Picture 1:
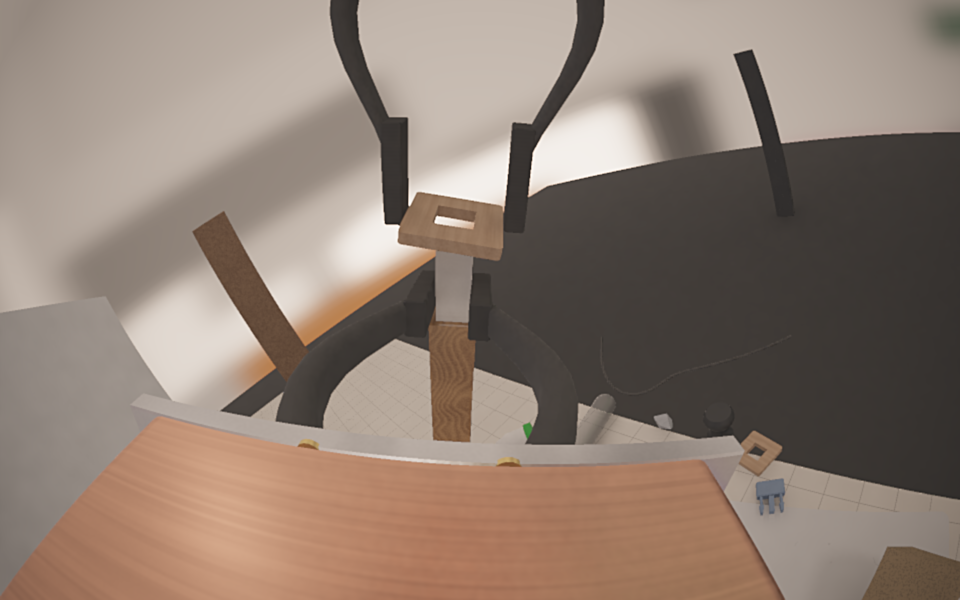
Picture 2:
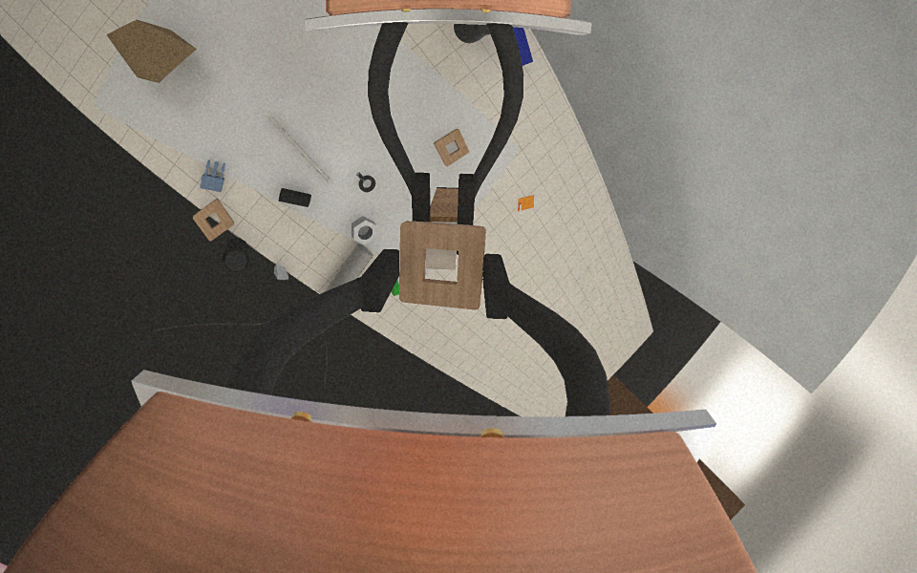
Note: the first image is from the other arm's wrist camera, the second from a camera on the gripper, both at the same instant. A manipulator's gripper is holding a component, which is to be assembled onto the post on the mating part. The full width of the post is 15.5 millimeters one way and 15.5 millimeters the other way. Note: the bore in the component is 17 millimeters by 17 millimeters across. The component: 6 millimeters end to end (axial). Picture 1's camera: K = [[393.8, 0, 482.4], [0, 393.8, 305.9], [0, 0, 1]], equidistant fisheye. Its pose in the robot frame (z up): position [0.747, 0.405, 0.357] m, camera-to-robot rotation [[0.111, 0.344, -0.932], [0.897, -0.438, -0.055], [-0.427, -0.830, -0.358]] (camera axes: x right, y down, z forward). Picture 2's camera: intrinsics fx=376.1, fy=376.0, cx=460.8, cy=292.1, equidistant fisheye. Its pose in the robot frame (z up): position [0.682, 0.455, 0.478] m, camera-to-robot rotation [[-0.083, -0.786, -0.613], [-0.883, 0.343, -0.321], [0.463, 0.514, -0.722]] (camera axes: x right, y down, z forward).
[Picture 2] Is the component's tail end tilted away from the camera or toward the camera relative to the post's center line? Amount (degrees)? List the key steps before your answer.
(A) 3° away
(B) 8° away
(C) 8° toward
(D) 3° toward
Leading end at [442, 263]
10 mm back along its center line: [438, 268]
If it were straight, that would be at [441, 272]
The difference has a component of 2.6 px toward the camera
At about 1.92 px/mm, that's 2.6 / 1.92 = 1.4 mm
Its tail end leans asin(1.4 / 10) = 8° that way, so its leading end points away from the camera
So: C
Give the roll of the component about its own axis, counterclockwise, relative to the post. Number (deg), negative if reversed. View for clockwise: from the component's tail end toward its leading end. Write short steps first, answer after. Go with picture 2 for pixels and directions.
Across its leading end, its midline runs from [402, 260] to [483, 267]
Matched to the post, that would run from [402, 261] to [483, 267]
So it's rolled about 1° clockwise
So: -1
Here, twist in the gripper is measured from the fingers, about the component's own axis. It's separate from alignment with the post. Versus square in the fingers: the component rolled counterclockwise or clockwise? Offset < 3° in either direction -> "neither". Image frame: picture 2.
neither
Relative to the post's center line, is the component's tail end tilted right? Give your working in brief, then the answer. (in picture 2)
Leading end at [442, 263]
10 mm back along its center line: [438, 268]
If it were straight, that would be at [441, 272]
The difference has a component of 3.0 px left
At about 2.11 px/mm, that's 3.0 / 2.11 = 1.4 mm
Its tail end leans asin(1.4 / 10) = 8° that way, so its leading end points right
So: no
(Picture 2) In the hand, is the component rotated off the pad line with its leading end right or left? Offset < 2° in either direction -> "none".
right
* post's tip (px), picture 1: [455, 245]
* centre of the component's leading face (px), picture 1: [453, 228]
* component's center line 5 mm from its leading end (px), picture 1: [455, 218]
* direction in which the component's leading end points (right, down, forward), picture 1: [-0.17, 0.76, 0.62]
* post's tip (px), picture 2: [440, 255]
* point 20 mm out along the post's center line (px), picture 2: [438, 271]
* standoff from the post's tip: 7.2 mm
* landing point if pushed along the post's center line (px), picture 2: [443, 258]
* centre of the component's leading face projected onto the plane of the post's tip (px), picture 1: [453, 243]
